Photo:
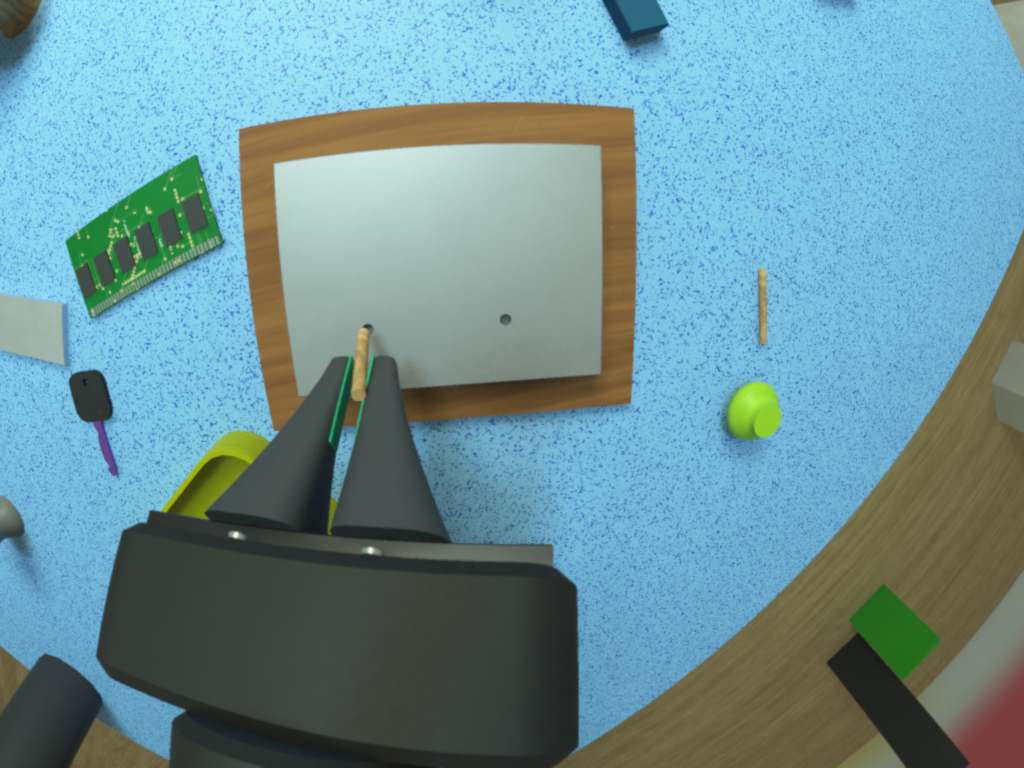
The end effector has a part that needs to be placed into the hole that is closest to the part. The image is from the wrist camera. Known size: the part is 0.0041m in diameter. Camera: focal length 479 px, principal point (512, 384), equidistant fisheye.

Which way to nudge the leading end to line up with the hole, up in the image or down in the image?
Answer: Down
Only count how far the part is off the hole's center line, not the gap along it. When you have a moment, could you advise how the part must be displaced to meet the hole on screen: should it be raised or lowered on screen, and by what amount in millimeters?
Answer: Lowered, 1.4 mm
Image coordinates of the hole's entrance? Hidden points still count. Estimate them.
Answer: (368, 329)
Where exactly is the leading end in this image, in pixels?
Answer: (363, 333)
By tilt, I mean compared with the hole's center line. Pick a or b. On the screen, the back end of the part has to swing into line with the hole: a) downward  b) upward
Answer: b
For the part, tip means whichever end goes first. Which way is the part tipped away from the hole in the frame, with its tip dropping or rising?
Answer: rising
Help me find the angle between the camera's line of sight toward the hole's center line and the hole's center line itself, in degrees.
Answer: 15 degrees
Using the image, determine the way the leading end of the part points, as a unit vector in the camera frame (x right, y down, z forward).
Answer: [-0.22, -0.55, 0.80]
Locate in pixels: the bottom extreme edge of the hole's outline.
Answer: (368, 335)
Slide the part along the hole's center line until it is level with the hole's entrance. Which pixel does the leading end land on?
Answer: (369, 325)
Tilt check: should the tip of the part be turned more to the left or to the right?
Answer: right
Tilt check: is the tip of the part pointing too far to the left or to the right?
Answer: left
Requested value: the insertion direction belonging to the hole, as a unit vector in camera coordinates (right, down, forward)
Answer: [-0.14, -0.32, 0.94]
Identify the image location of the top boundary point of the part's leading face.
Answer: (363, 328)
